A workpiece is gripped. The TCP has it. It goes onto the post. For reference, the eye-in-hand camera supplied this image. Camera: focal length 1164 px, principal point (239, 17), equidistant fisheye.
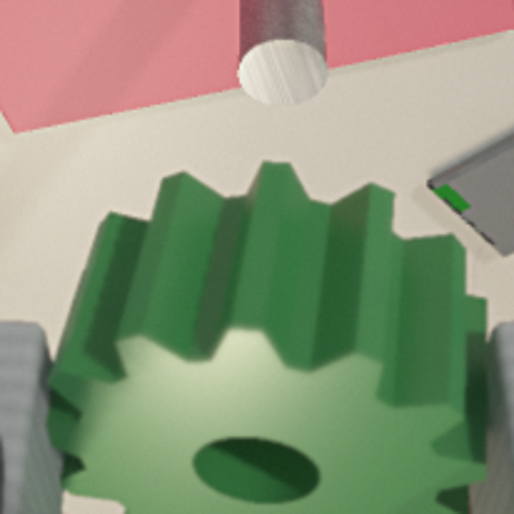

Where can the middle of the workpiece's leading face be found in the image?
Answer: (282, 310)
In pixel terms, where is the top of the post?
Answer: (283, 73)
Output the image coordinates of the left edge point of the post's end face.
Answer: (238, 74)
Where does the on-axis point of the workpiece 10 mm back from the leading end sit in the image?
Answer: (264, 420)
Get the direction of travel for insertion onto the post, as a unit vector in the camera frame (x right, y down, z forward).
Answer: [0.01, -0.63, 0.77]
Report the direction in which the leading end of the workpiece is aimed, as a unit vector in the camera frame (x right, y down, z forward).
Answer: [0.14, -0.58, 0.80]
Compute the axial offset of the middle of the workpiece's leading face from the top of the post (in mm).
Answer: 22.4
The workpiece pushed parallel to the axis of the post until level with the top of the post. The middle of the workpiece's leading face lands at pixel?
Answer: (279, 102)
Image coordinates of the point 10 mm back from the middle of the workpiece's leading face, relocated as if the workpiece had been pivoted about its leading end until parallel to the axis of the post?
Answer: (283, 426)
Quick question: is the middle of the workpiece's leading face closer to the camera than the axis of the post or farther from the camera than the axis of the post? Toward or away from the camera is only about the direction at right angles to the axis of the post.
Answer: Farther
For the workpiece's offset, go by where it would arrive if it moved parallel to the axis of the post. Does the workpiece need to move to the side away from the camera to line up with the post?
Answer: No
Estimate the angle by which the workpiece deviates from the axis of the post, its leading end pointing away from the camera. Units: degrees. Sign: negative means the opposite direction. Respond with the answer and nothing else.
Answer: +4
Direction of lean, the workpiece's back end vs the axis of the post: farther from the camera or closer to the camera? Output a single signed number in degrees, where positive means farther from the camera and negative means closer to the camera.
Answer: -4
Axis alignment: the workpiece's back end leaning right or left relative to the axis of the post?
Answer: Left
